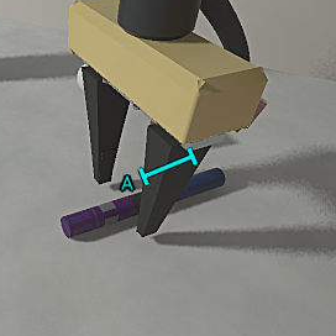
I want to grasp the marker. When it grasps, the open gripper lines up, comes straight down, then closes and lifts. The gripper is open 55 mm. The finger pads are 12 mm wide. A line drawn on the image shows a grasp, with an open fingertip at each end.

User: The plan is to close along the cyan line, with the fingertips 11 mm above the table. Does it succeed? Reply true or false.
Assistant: false
